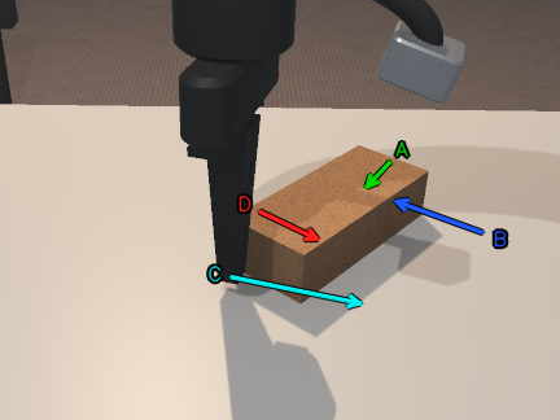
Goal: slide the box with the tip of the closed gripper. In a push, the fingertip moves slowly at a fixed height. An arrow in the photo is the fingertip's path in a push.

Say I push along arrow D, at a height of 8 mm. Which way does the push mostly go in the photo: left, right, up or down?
right

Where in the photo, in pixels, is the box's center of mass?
[333, 216]

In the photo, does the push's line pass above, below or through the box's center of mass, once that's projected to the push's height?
Below it

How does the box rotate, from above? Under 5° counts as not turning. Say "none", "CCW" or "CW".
CCW
